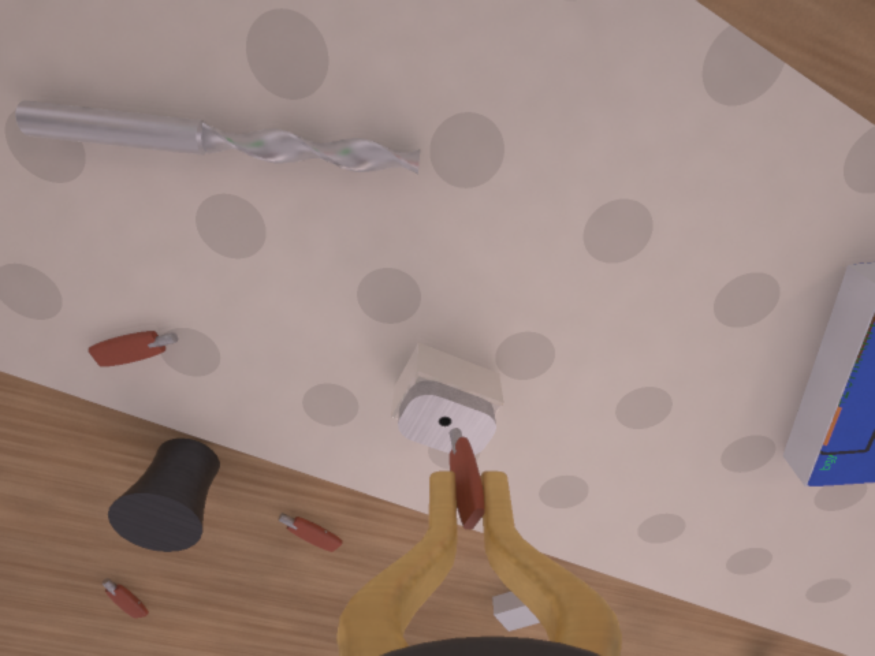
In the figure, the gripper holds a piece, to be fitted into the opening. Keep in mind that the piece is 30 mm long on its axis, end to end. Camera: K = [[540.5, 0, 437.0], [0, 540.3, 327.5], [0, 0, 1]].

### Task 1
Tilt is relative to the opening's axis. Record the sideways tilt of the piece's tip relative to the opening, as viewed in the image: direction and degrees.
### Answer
Left, 7°
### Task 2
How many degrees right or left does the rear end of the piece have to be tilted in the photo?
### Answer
7° left.
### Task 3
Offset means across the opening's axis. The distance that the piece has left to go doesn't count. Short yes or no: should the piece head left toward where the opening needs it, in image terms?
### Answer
Yes
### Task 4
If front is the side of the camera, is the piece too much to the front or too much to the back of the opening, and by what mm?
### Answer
Too much to the front, 7 mm.
